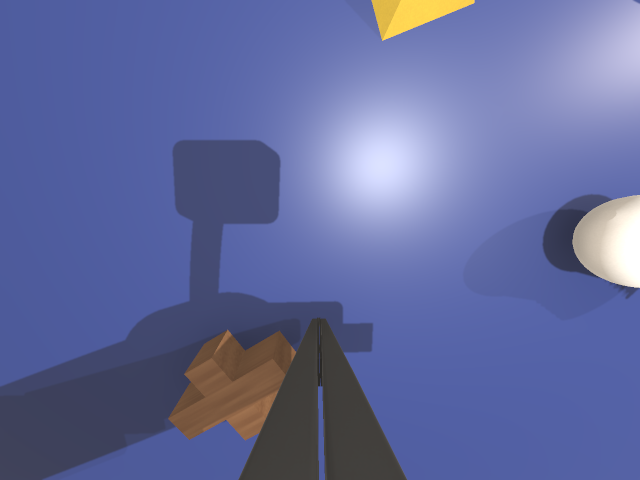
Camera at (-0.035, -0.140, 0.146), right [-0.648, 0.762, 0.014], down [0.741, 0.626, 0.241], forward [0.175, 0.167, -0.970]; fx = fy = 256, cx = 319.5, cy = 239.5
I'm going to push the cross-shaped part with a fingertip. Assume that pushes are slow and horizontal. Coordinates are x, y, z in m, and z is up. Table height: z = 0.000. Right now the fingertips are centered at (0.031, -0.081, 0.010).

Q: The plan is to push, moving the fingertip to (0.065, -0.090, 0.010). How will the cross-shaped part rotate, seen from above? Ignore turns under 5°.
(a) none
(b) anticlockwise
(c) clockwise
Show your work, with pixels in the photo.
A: The push goes from (319, 329) to (273, 358).
In the photo, it goes mostly left.
The center of mass is at (236, 383). Projected to the push's height, it's at (237, 379).
The push's line passes through the center of mass.
Pushing left, through the center of mass, slides it with almost no turn.
Answer: a
